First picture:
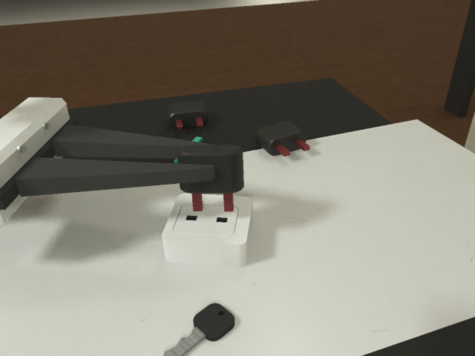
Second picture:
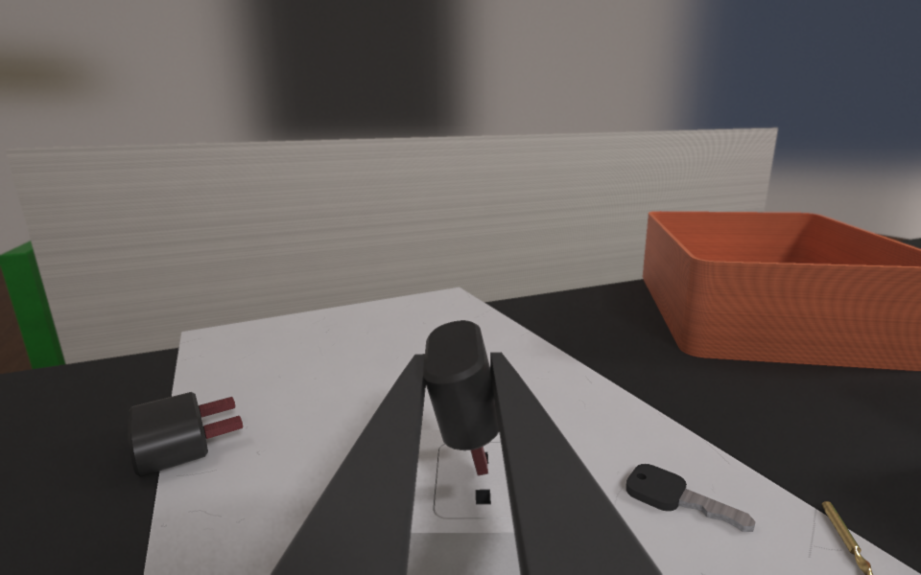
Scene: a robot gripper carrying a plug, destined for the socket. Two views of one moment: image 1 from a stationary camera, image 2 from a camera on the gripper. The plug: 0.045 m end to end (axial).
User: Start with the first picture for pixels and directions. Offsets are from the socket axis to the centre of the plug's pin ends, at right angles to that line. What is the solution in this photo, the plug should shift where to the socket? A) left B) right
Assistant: A

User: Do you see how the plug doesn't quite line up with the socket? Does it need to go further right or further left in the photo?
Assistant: It needs to go further left.

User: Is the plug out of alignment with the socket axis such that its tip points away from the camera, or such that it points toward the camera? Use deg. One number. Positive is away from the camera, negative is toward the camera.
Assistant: -13

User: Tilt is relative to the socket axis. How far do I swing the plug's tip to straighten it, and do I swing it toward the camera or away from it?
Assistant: 13°, away from the camera

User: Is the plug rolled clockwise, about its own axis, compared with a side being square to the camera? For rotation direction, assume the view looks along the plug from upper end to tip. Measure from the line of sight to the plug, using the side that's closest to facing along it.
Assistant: Yes
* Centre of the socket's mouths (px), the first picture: (206, 218)
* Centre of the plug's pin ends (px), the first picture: (213, 210)
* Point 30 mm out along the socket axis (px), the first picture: (204, 183)
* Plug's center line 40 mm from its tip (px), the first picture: (210, 156)
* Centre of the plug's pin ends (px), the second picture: (481, 450)
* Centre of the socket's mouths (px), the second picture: (482, 476)
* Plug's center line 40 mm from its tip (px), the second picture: (455, 358)
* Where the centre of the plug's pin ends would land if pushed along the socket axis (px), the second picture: (481, 467)
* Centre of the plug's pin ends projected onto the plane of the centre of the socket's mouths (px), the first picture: (214, 219)

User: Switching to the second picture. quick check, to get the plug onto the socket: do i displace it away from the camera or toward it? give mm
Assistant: toward the camera, 5 mm

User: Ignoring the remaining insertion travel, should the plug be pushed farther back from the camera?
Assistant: No.

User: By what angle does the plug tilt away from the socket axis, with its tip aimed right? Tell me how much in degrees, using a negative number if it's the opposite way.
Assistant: 12
